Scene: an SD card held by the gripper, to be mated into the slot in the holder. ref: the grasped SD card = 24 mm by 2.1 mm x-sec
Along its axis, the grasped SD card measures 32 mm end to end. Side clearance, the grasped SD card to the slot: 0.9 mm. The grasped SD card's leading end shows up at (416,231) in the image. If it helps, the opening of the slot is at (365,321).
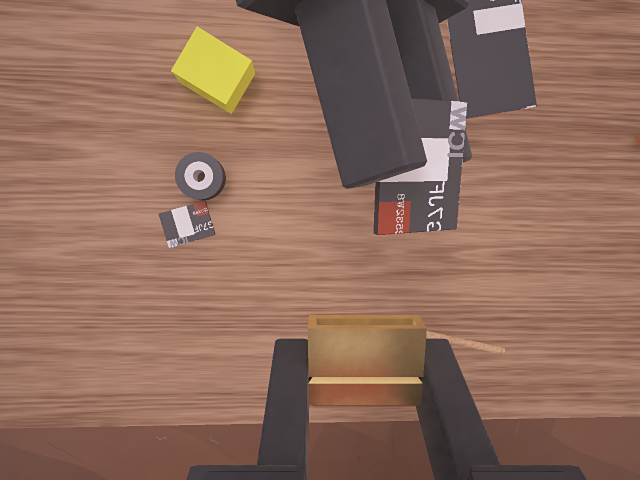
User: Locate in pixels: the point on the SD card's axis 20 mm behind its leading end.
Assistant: (421,151)
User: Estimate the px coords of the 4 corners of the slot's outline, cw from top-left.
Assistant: (316,318), (413,318), (416,324), (316,324)
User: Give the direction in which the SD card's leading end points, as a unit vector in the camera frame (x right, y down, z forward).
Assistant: [-0.01, 0.98, 0.21]
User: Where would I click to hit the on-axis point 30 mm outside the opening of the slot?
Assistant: (369,207)
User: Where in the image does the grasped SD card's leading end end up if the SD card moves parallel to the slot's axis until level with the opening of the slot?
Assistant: (411,314)
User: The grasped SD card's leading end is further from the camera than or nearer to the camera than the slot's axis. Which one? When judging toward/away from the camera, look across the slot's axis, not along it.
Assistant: Further
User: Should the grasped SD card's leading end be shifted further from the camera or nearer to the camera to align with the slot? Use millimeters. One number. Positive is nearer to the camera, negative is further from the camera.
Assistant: 6
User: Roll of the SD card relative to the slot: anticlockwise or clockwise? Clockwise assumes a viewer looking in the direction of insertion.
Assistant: Anticlockwise
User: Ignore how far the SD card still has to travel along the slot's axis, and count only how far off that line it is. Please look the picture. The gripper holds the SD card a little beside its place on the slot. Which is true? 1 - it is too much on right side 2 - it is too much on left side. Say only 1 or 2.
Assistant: 1
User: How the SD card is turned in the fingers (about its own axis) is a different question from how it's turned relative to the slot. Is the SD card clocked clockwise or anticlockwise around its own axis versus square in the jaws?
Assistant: Clockwise
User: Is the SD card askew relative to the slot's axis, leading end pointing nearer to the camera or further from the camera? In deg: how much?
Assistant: 2.3 deg nearer
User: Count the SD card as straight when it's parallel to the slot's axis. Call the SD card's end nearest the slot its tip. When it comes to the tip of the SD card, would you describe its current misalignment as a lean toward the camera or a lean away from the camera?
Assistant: Toward
